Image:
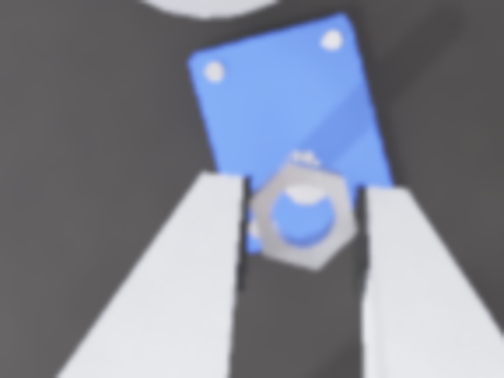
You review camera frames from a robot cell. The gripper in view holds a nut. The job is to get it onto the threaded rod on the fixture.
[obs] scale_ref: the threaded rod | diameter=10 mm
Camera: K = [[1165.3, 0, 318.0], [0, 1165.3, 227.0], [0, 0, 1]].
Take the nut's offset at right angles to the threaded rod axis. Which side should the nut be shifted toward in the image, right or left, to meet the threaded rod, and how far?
Right, 3.7 mm
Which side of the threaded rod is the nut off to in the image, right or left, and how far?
Left, 3.7 mm
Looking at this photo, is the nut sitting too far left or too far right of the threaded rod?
It's sitting too far left.
